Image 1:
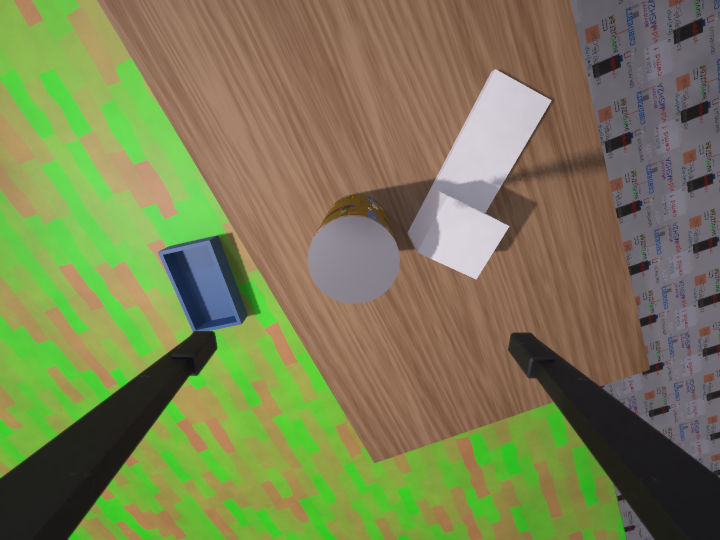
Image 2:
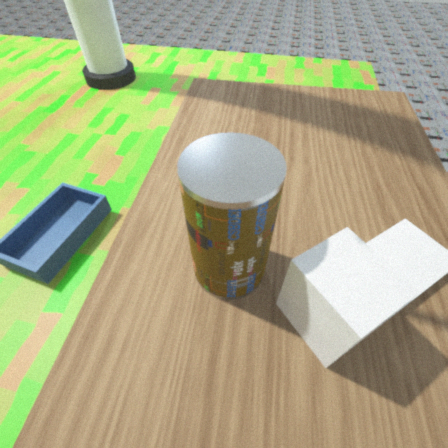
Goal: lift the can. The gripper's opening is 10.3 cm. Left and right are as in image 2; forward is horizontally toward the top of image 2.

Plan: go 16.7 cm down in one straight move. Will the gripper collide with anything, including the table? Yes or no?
No
